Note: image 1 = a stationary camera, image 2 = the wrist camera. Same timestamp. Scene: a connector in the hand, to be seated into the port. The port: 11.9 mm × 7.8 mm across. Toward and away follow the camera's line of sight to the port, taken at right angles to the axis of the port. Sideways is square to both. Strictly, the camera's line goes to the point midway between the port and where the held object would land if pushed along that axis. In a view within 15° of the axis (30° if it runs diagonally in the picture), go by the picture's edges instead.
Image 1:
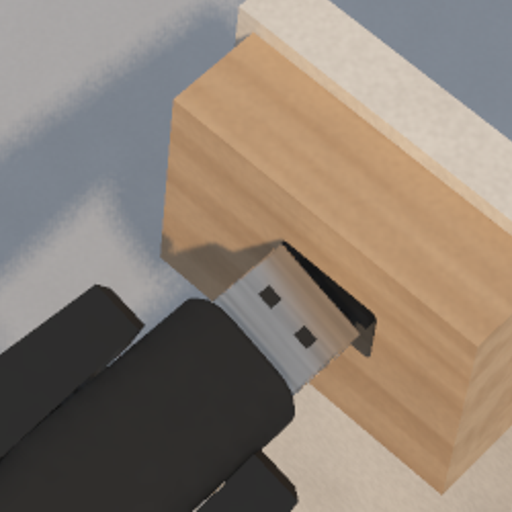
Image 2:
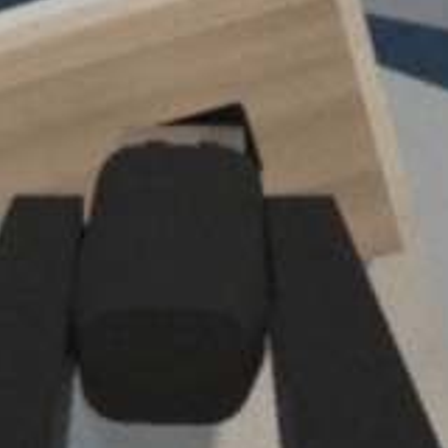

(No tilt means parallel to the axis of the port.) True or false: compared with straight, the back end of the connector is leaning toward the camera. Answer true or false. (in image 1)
true
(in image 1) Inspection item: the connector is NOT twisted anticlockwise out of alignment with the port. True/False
True
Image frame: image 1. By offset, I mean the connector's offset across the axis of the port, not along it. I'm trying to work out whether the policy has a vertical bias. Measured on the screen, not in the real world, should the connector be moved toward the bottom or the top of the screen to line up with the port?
Bottom
